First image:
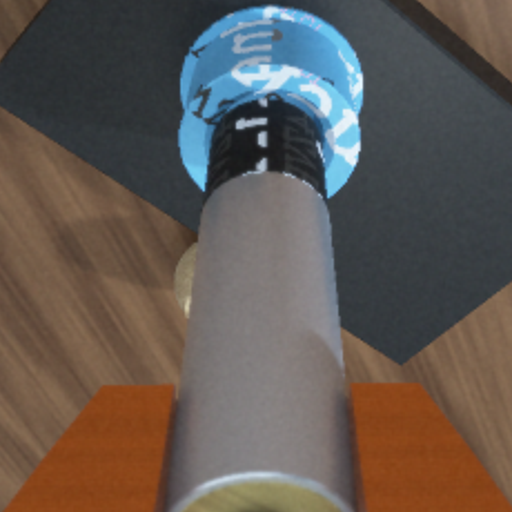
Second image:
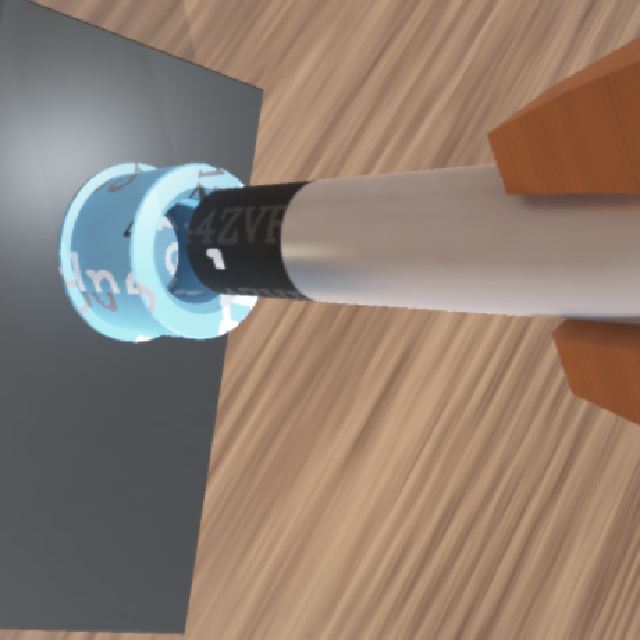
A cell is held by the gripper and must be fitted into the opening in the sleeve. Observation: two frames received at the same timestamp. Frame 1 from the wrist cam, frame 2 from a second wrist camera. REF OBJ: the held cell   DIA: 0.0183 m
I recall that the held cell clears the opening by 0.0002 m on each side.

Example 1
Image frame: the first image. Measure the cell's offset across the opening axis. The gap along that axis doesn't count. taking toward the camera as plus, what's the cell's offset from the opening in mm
+2.3 mm

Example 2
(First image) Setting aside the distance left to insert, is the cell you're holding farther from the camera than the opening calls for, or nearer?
Nearer

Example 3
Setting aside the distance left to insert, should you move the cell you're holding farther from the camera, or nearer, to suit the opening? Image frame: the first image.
Farther
